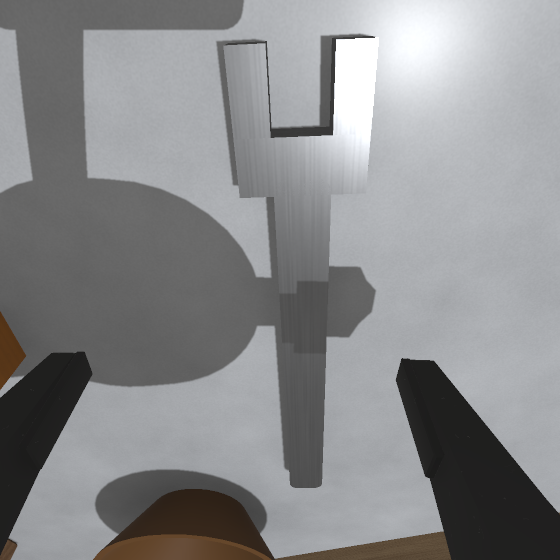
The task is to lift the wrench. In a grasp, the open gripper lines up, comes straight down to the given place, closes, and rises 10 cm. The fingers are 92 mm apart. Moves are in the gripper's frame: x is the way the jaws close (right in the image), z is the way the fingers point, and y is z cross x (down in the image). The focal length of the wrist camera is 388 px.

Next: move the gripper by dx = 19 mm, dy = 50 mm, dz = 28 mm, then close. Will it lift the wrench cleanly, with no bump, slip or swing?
Yes.
